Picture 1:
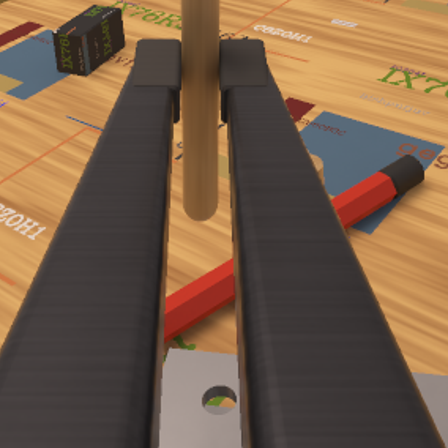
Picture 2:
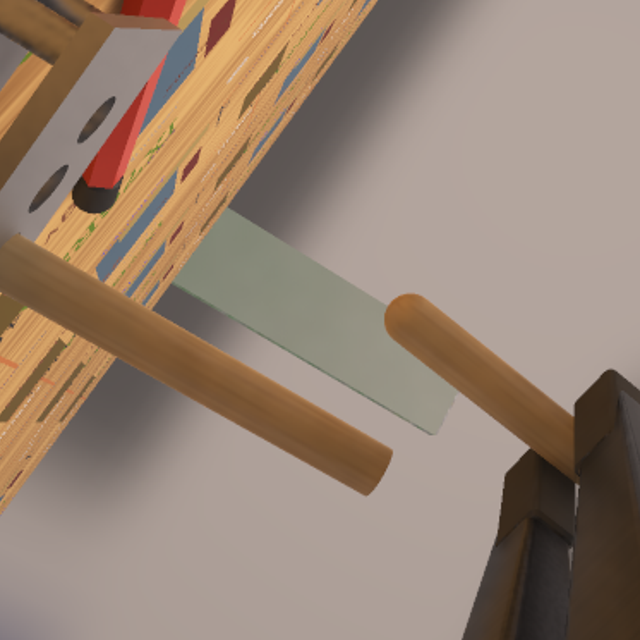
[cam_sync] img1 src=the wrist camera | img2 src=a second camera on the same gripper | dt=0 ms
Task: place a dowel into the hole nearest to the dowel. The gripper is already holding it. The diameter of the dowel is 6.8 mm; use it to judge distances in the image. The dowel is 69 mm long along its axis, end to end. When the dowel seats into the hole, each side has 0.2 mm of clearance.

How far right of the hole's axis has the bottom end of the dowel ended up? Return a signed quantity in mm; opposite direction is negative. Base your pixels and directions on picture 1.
-0.1
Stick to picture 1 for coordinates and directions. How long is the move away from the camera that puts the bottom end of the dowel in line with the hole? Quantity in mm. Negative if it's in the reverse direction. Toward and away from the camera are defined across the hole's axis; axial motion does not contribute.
0.7
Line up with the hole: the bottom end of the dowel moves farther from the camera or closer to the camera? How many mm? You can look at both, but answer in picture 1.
Farther, 0.7 mm
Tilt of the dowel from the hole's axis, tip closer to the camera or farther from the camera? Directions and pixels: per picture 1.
Farther
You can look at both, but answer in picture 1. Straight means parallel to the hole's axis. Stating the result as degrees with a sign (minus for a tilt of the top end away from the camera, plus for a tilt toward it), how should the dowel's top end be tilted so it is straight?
-5°
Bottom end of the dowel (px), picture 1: (200, 216)
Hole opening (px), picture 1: (219, 399)
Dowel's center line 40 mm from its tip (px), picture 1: (200, 29)
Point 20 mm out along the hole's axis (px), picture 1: (210, 316)
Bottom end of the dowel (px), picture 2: (390, 303)
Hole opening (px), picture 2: (96, 120)
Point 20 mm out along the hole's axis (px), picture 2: (239, 208)
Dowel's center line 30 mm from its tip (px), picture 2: (559, 437)
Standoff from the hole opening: 43.0 mm
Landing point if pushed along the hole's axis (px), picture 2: (94, 120)
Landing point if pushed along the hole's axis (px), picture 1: (218, 402)
